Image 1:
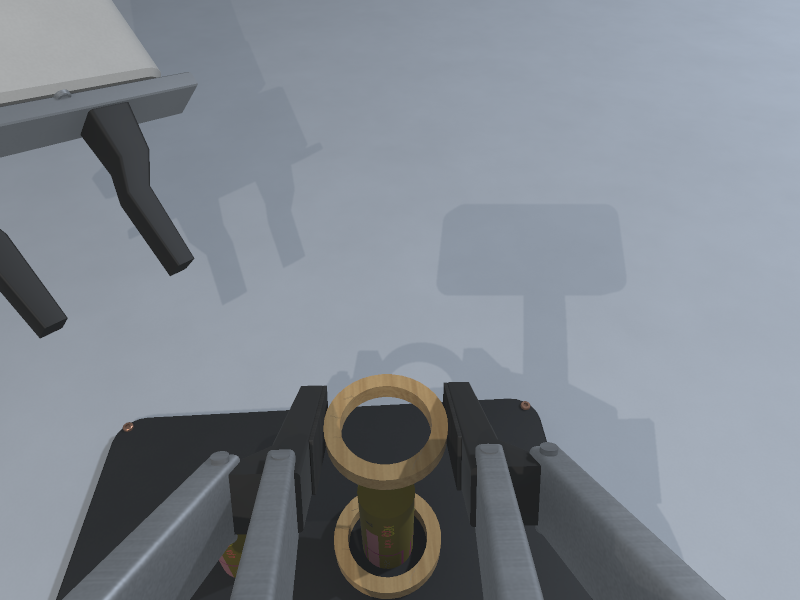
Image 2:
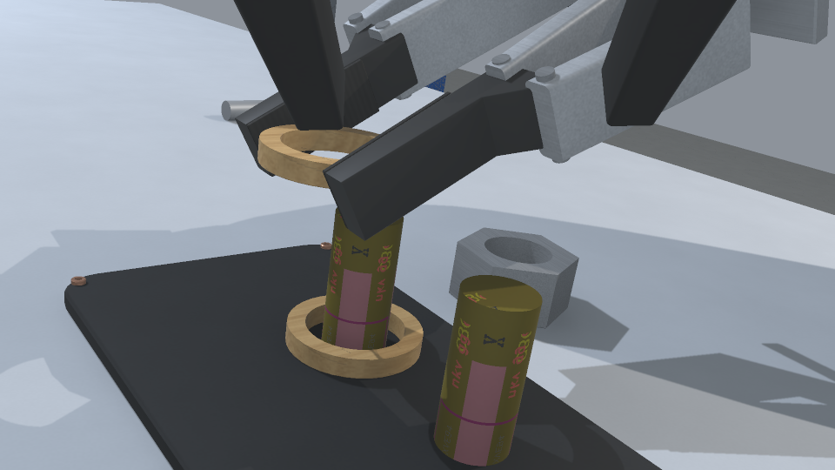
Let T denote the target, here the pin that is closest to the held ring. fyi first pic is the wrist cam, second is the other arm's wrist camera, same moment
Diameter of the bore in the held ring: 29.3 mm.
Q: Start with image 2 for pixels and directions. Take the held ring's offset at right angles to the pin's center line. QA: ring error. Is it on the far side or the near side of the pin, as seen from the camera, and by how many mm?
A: Near side, 7 mm

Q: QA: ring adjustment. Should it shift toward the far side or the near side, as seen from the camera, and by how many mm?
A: Far side, 7 mm

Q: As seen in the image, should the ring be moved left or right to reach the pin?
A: Right

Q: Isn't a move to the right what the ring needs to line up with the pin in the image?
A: Yes
